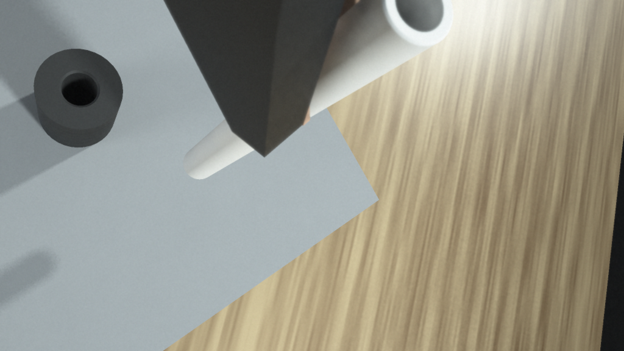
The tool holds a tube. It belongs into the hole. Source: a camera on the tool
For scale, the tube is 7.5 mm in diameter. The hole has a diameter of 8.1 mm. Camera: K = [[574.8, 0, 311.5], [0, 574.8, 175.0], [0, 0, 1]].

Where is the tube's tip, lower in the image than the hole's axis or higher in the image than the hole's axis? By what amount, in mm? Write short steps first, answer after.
Lower end at (199, 163), hole at (79, 88)
Gap along the axis ≈ 11.3 mm
Pushed straight in, it lands at (189, 170)
Its miss has a component of 72.1 px down in the image
Scale that way ≈ 3.98 px/mm
Offset = 72.1 / 3.98 = 18.1 mm
Answer: 18.1 mm lower
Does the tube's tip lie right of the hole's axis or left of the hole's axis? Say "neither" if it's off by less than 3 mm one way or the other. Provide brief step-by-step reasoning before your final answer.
Lower end at (199, 163), hole at (79, 88)
Gap along the axis ≈ 11.3 mm
Pushed straight in, it lands at (189, 170)
Its miss has a component of 113.6 px right
Scale that way ≈ 4.24 px/mm
Offset = 113.6 / 4.24 = 26.8 mm
Answer: right
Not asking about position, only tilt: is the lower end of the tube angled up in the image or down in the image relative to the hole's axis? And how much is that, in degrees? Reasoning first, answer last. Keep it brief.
Lower end at (199, 163)
50 mm back along its center line: (268, 113)
If it were straight, that would be at (268, 113)
The difference has a component of 0.0 px down in the image
At about 6.26 px/mm, that's 0.0 / 6.26 = 0.0 mm
Its upper end leans asin(0.0 / 50) = 0° that way
Answer: 0°
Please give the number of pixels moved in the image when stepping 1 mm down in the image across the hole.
4.1
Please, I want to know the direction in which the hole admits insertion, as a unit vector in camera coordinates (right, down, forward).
[-0.39, 0.14, 0.91]
